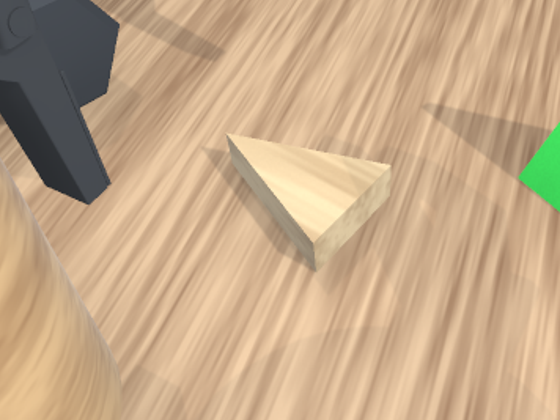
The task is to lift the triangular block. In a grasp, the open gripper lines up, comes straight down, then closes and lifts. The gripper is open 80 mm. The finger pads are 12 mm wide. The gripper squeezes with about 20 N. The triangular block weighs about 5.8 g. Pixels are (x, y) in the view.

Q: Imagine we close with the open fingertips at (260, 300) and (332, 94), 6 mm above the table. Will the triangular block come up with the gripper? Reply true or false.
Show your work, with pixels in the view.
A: Way in: clear.
The fingers overlap it by 6 mm from their tips.
Width at the pads: 24 mm
Once gripped, the pads press on it about 20° from head-on.
Weight: about 5.8 g
Center of mass: (310, 193), 3 mm horizontally from the middle of where it's gripped
The pads can hold that.
Answer: true
